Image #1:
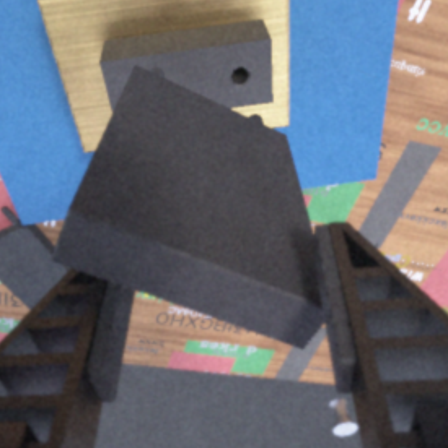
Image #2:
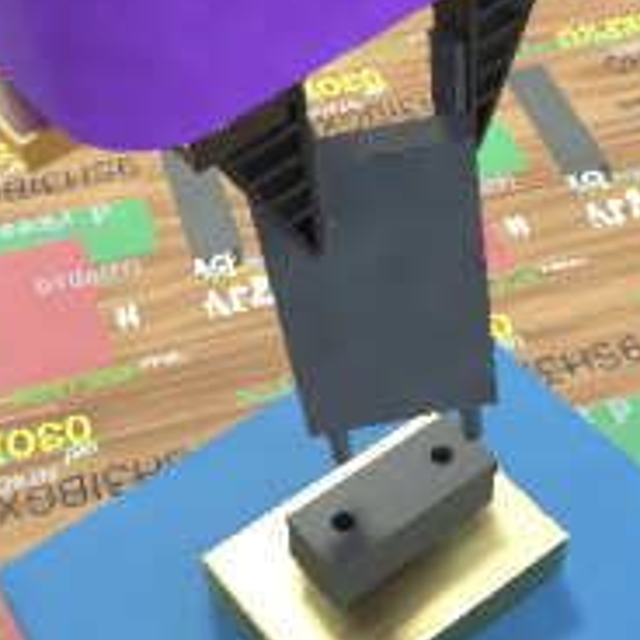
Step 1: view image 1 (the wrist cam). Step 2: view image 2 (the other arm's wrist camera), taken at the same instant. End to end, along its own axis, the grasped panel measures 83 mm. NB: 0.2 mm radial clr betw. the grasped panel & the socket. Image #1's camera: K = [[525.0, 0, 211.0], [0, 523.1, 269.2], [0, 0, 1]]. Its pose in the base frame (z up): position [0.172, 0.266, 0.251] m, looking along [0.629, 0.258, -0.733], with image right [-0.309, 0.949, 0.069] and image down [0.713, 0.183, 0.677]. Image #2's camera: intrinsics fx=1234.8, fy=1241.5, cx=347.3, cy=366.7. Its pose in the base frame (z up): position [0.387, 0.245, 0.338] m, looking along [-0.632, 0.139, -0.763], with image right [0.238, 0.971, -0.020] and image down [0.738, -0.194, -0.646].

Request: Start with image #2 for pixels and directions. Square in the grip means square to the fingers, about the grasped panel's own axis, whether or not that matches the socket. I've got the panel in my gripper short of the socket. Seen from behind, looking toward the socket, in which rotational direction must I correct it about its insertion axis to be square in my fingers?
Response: Counter-clockwise
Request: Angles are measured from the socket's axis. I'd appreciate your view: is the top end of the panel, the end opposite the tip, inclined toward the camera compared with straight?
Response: No
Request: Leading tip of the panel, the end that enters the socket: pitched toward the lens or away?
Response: Toward the lens
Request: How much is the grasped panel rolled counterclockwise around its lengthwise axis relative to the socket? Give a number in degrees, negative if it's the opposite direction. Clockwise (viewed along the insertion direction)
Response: -31
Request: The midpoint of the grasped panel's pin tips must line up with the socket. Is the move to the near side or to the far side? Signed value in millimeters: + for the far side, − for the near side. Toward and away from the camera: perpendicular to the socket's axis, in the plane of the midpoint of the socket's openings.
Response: -3
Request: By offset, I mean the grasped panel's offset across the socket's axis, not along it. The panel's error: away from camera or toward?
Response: Away from the camera.
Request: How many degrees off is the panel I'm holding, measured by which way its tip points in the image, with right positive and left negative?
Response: 7°
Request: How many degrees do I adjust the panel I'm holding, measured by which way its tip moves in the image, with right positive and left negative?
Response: -7°
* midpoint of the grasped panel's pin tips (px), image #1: x=206, y=98
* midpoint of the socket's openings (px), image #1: x=189, y=83
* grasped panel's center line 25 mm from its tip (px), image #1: x=205, y=133
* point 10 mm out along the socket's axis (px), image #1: x=191, y=98
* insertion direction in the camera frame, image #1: [-0.07, -0.68, 0.73]
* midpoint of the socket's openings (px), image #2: x=393, y=487
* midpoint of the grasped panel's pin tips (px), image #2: x=408, y=446
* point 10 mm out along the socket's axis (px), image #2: x=393, y=461
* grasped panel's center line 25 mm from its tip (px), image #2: x=394, y=370
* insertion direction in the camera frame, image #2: [0.02, 0.65, 0.76]
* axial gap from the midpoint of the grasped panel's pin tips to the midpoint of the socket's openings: 12 mm
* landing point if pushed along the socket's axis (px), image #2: x=407, y=477
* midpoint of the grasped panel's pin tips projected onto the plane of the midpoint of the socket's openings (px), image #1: x=204, y=81
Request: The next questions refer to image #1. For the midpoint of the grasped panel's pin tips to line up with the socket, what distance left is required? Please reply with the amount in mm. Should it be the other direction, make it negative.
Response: +4
